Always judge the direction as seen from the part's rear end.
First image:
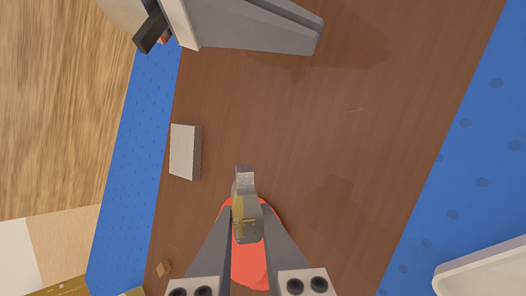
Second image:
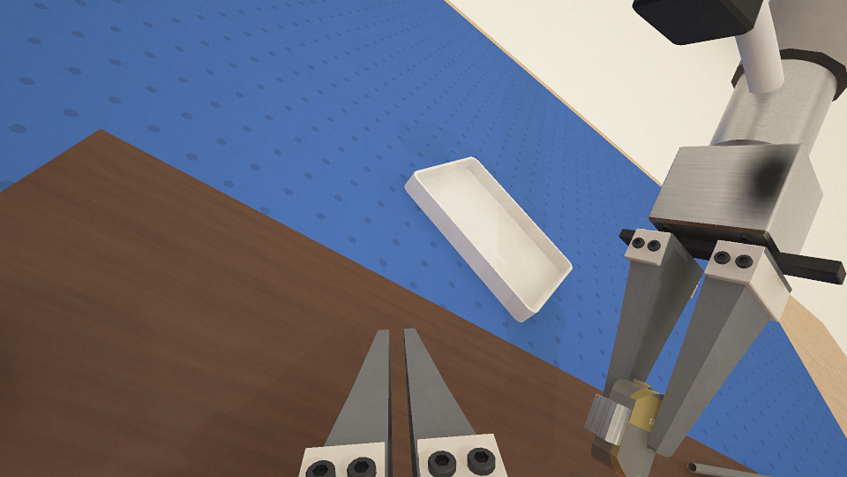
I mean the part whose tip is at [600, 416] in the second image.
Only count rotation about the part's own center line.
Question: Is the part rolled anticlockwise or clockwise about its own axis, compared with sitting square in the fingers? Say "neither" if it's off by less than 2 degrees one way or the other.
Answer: clockwise
